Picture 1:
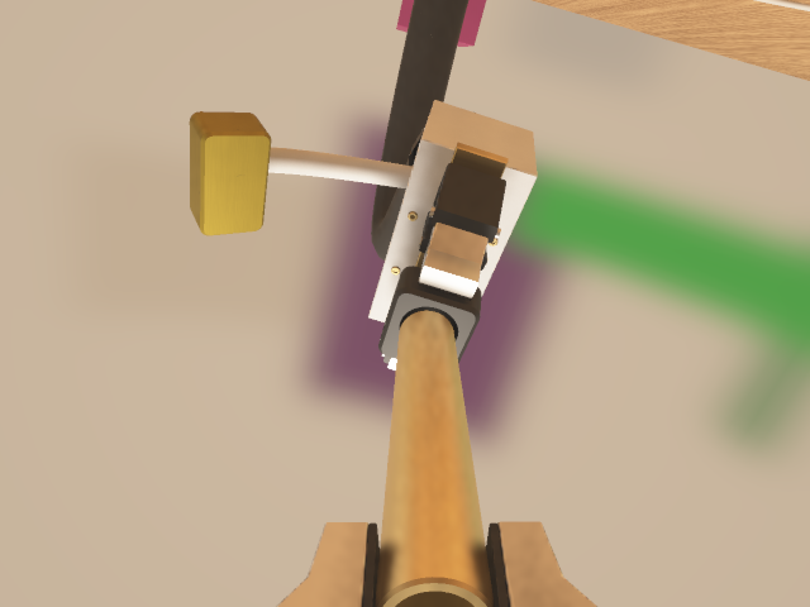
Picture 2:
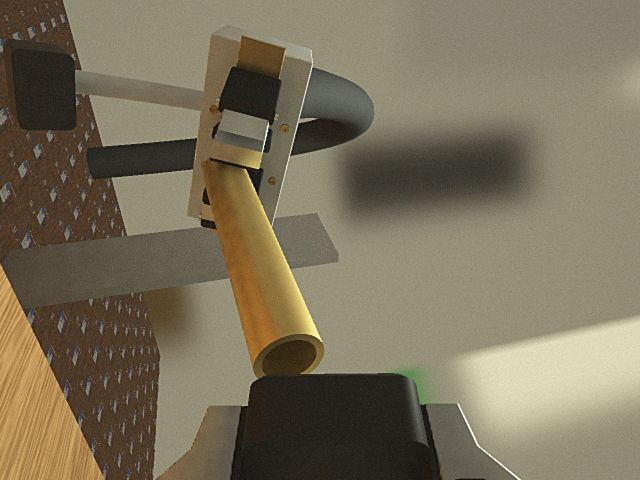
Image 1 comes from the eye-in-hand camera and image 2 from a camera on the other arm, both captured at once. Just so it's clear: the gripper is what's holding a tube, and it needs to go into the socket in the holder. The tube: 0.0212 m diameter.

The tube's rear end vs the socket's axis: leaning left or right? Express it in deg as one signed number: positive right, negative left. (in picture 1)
5
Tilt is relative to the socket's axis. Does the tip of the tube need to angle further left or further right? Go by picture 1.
Further right
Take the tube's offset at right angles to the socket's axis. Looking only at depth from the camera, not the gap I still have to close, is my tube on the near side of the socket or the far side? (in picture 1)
It's on the near side.
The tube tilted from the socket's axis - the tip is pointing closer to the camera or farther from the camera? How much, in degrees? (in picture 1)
18° farther
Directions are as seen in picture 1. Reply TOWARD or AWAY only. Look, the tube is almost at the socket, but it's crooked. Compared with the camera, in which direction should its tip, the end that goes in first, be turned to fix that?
TOWARD
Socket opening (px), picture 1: (428, 330)
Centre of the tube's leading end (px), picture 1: (426, 336)
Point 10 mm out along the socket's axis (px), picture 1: (425, 346)
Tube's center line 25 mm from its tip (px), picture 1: (427, 366)
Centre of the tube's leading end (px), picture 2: (289, 360)
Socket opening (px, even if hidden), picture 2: (320, 409)
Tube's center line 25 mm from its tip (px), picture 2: (269, 301)
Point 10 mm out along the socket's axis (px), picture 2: (320, 375)
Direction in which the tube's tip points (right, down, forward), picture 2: [0.33, 0.57, -0.76]
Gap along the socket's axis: 14.0 mm
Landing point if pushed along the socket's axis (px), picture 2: (286, 405)
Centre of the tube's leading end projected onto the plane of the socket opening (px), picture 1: (430, 313)
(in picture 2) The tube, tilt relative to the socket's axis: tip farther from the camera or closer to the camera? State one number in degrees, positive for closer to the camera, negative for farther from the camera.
3
